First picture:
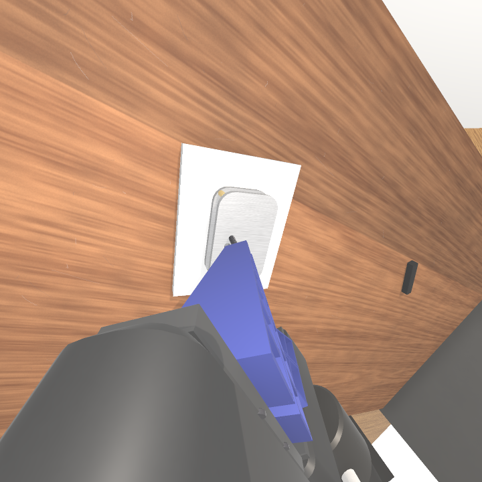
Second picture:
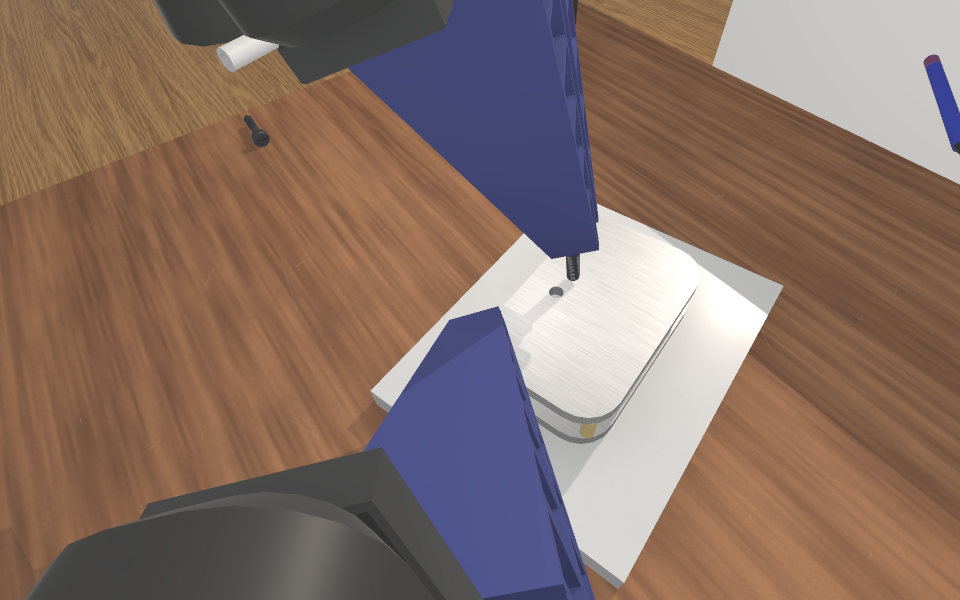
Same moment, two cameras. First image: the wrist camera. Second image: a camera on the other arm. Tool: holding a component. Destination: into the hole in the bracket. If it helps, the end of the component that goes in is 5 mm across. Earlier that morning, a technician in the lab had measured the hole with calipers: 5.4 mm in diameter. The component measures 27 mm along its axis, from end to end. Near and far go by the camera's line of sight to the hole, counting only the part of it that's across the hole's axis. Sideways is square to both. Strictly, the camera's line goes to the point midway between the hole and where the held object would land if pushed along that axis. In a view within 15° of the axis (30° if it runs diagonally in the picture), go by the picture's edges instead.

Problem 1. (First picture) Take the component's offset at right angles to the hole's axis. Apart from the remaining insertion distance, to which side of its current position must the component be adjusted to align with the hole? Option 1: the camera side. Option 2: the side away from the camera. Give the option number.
2
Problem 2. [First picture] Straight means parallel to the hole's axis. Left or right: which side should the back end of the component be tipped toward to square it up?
Right
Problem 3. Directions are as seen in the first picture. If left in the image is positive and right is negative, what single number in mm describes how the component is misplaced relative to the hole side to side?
-7 mm
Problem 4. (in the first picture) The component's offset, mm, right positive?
7 mm
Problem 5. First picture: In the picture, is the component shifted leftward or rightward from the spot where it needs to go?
It's shifted rightward.
